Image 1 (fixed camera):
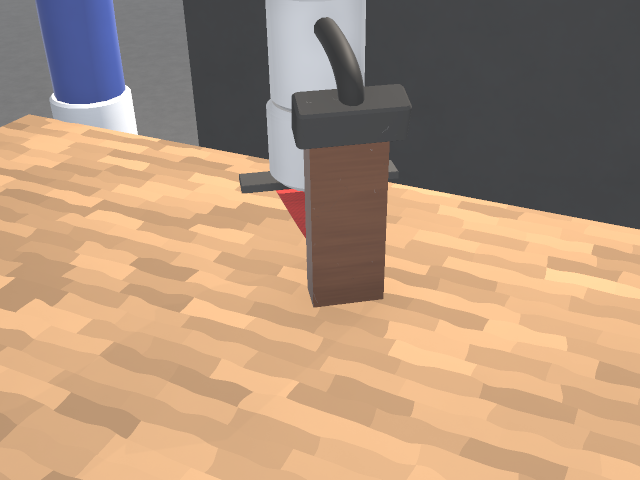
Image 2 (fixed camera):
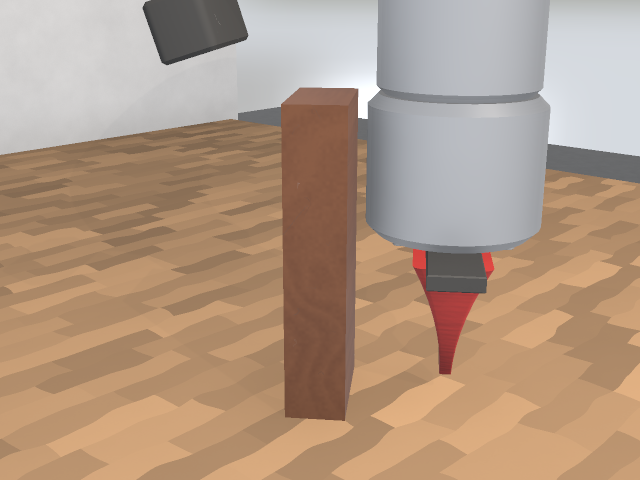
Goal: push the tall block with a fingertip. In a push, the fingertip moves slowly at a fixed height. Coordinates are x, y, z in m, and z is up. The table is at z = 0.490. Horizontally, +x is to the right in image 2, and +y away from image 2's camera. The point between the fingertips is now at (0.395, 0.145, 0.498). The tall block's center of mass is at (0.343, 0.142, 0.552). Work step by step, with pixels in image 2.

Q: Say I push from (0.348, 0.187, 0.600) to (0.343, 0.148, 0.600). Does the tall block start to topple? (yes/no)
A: Center of mass: (322, 251)
Path: (333, 115) to (323, 130)
The push is 0.110 m up, and the edge of the base is 0.025 m past the center of mass.
Tipping takes table friction over about 0.2, and most tables have more.
Answer: yes
